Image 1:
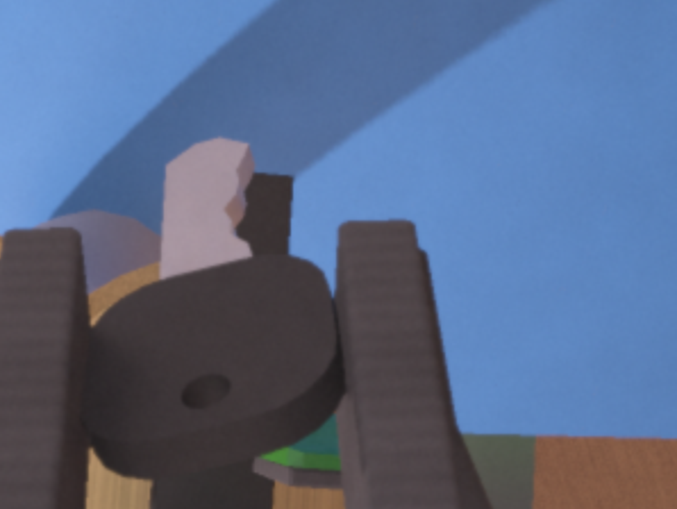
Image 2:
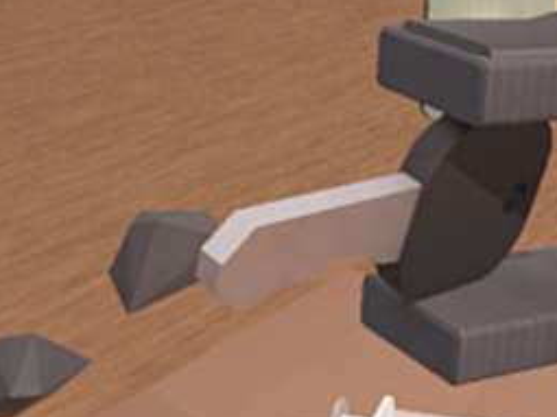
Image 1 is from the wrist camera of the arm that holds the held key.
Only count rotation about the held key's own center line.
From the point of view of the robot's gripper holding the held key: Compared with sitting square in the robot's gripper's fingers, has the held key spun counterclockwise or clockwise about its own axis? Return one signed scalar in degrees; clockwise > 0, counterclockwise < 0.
-15
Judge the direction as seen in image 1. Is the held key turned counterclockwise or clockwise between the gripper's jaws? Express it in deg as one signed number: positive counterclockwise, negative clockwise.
15
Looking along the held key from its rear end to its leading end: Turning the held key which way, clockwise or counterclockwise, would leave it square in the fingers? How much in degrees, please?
Clockwise, 15 degrees
